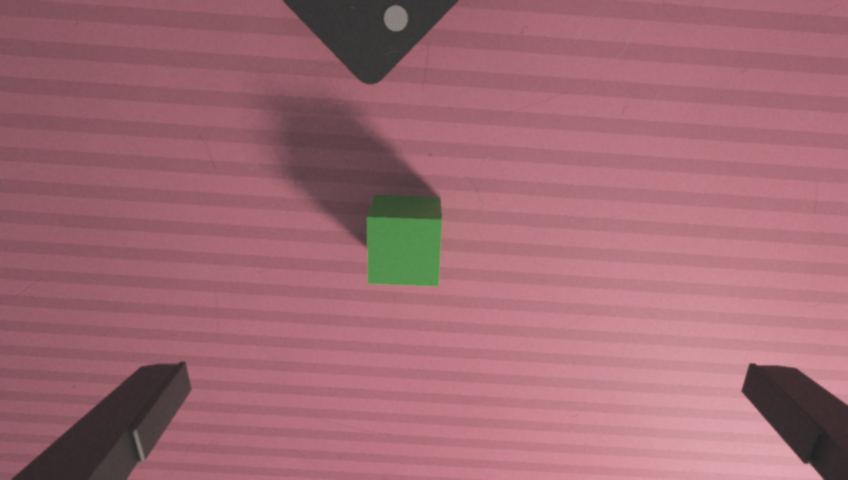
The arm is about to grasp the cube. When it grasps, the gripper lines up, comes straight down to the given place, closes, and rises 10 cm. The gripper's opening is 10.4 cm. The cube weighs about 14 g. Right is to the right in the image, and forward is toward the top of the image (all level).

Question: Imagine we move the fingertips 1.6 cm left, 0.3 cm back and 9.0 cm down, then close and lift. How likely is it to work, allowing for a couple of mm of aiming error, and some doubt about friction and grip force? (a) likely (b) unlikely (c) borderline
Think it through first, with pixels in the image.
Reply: Open fingertips: [256, 223] and [548, 223]
Their height above the table: 1.4 cm
Way in: clear.
The fingers overlap it by 1.1 cm from their tips.
Width at the pads: 2.4 cm
Once gripped, the pads press on it head-on.
Weight: about 14 g
Center of mass: [405, 238], 0.7 cm horizontally from the middle of where it's gripped
The pads can hold that.
Answer: a
